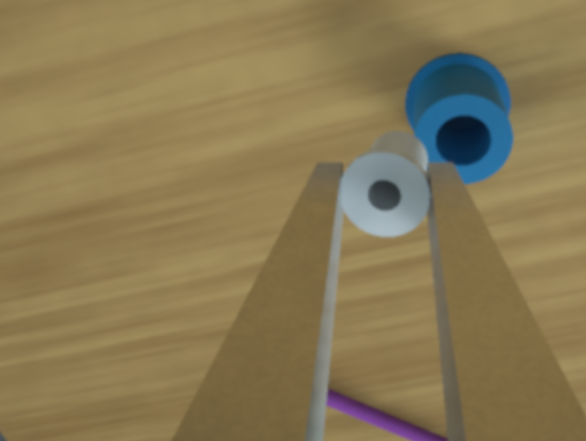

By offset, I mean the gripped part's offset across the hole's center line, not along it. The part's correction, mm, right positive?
12.7 mm

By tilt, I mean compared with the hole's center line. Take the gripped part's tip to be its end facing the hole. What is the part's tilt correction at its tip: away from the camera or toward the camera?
The tip needs 7° toward the camera.

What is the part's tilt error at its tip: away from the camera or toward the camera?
The tip is off by 7° away from the camera.

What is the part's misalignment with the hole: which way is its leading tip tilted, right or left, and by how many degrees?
Right, 6 degrees

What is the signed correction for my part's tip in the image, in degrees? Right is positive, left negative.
-6°

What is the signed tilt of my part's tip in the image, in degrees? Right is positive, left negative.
6°

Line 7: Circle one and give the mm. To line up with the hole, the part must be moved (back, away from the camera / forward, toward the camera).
Back, away from the camera, 2.5 mm

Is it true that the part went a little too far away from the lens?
No

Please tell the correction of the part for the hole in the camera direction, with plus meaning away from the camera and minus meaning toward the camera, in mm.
+2.5 mm
